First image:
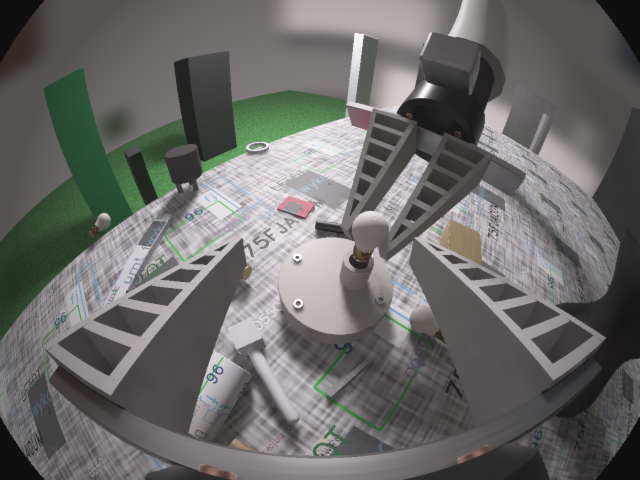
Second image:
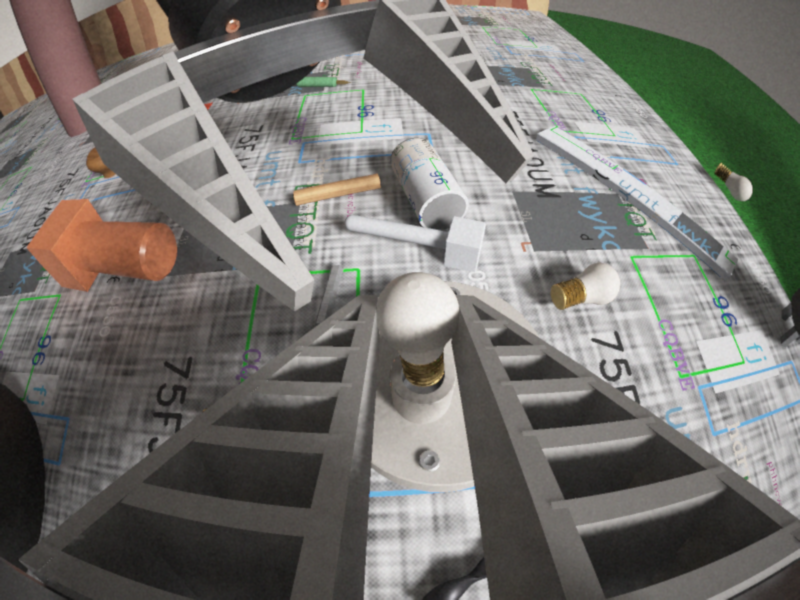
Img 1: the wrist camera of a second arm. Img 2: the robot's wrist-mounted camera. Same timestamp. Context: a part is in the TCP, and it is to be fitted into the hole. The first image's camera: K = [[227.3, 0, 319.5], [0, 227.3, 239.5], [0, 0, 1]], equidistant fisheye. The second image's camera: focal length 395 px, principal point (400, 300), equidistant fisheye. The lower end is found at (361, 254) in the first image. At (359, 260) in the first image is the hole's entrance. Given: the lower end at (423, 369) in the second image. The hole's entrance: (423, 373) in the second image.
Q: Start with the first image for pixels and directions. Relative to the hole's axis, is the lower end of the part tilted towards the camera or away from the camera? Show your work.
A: Lower end at (361, 254)
30 mm back along its center line: (372, 223)
If it were straight, that would be at (372, 216)
The difference has a component of 5.7 px towards the camera
At about 1.23 px/mm, that's 5.7 / 1.23 = 4.6 mm
Its back end leans asin(4.6 / 30) = 9° that way, so its lower end points away from the camera
Final answer: Away

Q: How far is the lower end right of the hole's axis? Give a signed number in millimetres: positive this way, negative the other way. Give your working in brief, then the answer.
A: Lower end at (361, 254), hole at (359, 260)
Gap along the axis ≈ 5.4 mm
Pushed straight in, it lands at (359, 259)
Its miss has a component of 0.6 px right
Scale that way ≈ 1.59 px/mm
Offset = 0.6 / 1.59 = 0.4 mm
Final answer: 0.4

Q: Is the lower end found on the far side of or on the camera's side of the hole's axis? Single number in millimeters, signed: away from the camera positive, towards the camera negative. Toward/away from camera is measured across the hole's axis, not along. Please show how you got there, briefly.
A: The first image: lower end at (361, 254), hole at (359, 260)
The second image: lower end at (423, 369), hole at (423, 373)
Let g be the gap along the axis, d the offset away from the first image's camera, and s the offset to the right in the first image
s ≈ 0.4 mm
In the first image it looks 4.2 mm out along the axis: 0.65 g + 0.76 d = 4.2
In the second image it looks 1.2 mm out along the axis: 0.4 g - 0.82 d - 0.4 s = 1.2
Solving: g = 5.3 mm, d = 1.0 mm
Final answer: 1.0
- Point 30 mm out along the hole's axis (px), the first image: (369, 225)
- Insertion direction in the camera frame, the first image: [-0.06, 0.69, 0.72]
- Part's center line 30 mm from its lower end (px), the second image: (415, 298)
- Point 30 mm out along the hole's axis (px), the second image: (426, 321)
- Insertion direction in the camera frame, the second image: [0.02, 0.56, 0.83]
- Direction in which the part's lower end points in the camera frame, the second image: [0.11, 0.67, 0.74]
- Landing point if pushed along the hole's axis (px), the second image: (423, 377)

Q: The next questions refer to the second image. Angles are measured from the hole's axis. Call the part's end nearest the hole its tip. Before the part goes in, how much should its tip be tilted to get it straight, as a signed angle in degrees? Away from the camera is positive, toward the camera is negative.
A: +7°
